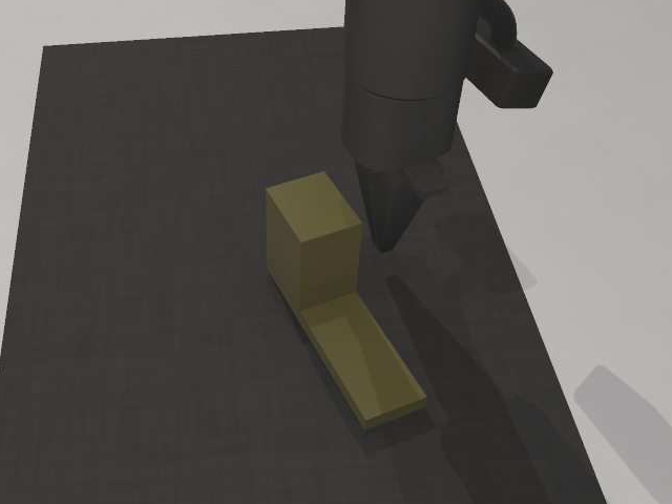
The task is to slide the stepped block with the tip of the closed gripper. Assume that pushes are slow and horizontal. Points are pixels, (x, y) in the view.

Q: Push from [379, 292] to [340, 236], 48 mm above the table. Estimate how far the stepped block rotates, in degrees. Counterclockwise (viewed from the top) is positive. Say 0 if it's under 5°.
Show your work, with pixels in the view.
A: In the view, it goes mostly up.
The center of mass is at [321, 269]. Projected to the push's height, it's at [322, 242].
The push's line passes right of the center of mass.
Pushing up, right of the center of mass, turns it counterclockwise.
Answer: 6
